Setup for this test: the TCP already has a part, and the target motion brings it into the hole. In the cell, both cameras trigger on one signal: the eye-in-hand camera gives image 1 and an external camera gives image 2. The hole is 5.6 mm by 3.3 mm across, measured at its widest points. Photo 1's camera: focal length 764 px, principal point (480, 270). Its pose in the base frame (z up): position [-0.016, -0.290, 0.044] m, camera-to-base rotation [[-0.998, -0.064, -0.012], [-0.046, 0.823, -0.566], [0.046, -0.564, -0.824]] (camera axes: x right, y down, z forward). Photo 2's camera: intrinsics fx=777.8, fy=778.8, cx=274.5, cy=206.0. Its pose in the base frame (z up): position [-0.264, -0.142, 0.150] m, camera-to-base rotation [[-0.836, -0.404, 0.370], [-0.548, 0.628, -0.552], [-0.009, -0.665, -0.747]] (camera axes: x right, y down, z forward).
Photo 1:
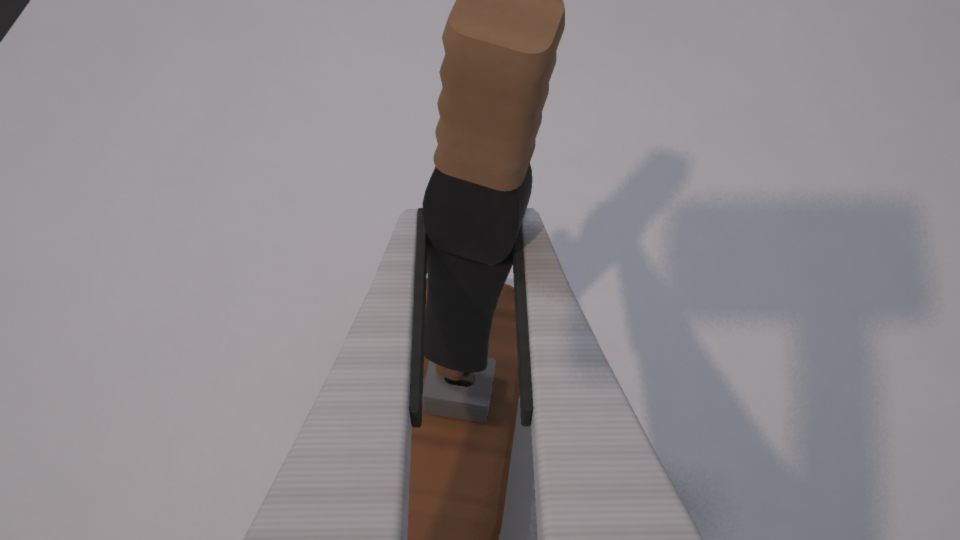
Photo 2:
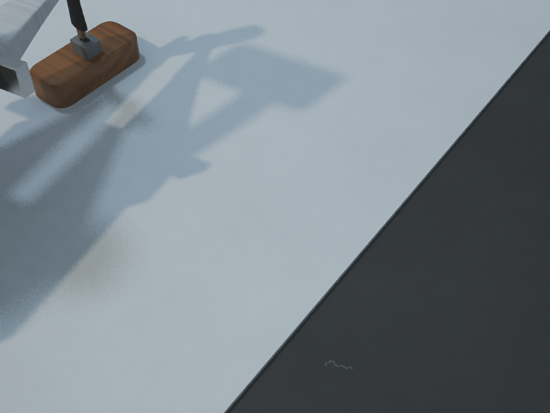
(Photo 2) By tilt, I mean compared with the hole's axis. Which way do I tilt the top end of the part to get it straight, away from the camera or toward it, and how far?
Away from the camera, 5 degrees

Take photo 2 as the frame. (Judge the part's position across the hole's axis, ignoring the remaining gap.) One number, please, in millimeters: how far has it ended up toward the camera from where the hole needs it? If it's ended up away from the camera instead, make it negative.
-1.6 mm

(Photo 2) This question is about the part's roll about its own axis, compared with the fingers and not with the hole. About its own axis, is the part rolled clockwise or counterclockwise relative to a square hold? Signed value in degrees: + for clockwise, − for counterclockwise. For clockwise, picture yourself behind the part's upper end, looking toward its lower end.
18

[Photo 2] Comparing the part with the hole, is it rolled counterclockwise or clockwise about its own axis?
Clockwise

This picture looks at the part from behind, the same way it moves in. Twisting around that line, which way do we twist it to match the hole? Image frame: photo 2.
Counterclockwise.
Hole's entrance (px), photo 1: (459, 377)
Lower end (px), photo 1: (449, 371)
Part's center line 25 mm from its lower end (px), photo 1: (460, 304)
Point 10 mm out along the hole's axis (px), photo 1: (461, 349)
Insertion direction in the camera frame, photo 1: [-0.05, 0.56, 0.82]
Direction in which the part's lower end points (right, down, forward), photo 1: [-0.10, 0.51, 0.85]
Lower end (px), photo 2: (82, 36)
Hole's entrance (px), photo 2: (84, 39)
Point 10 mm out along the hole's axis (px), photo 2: (80, 22)
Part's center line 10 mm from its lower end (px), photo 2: (77, 19)
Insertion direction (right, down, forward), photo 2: [0.01, 0.66, 0.75]
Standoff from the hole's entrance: 1.2 mm
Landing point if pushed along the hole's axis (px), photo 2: (82, 38)
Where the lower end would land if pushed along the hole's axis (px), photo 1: (449, 374)

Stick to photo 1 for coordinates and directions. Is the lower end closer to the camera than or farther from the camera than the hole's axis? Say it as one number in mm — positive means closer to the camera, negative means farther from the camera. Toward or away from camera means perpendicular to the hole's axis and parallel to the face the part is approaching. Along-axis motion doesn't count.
-0.4
